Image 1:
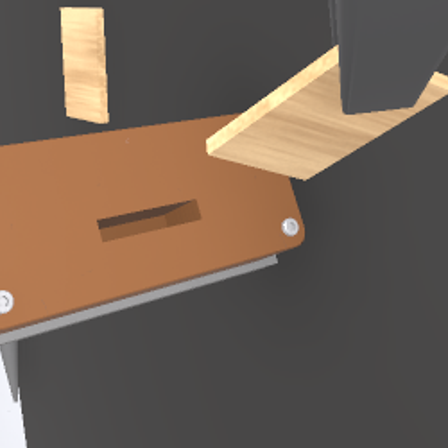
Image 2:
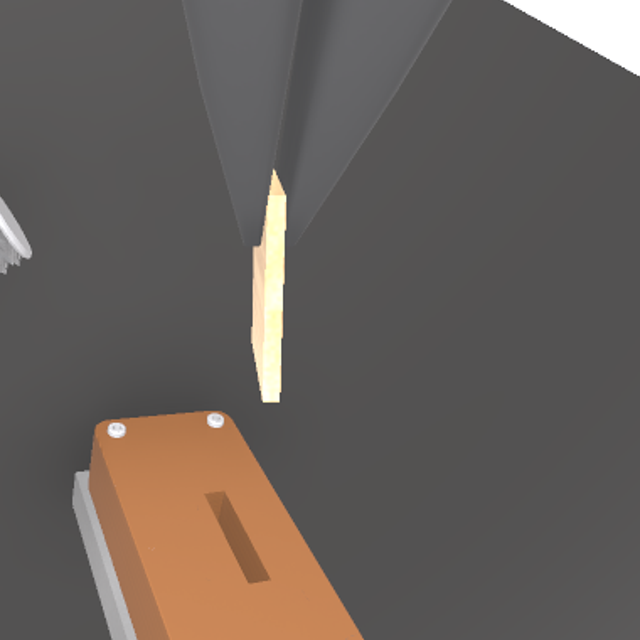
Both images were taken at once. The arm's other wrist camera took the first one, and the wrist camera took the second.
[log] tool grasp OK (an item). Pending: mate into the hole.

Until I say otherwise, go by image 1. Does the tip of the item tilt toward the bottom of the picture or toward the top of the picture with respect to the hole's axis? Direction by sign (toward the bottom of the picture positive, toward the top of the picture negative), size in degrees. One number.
4.8
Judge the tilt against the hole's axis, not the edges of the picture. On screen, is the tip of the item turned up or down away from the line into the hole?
down
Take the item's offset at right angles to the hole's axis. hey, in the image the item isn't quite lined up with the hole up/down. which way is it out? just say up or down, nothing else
up
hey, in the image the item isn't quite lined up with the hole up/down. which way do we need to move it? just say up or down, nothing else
down
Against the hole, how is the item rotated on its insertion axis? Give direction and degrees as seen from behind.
Clockwise 19.0°
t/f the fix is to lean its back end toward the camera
true
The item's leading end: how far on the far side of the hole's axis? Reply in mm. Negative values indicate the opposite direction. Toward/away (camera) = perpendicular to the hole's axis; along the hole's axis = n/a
1.3
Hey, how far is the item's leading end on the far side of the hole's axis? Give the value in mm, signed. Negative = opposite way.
1.3
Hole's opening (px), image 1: (151, 219)
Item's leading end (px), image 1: (257, 161)
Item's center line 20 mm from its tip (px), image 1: (323, 117)
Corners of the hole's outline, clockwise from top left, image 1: (96, 220), (196, 199), (202, 219), (102, 242)
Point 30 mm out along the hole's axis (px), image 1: (217, 186)
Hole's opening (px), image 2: (235, 534)
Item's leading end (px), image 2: (264, 370)
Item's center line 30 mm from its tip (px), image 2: (268, 232)
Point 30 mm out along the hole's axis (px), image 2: (259, 428)
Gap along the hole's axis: 44.1 mm
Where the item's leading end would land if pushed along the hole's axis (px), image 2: (229, 531)
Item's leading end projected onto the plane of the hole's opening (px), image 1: (154, 214)
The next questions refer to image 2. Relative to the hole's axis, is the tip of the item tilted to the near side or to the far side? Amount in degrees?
Near side, 3.4°
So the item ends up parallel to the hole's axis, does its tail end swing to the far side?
No
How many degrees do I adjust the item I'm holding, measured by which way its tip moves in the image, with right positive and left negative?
-9.8°
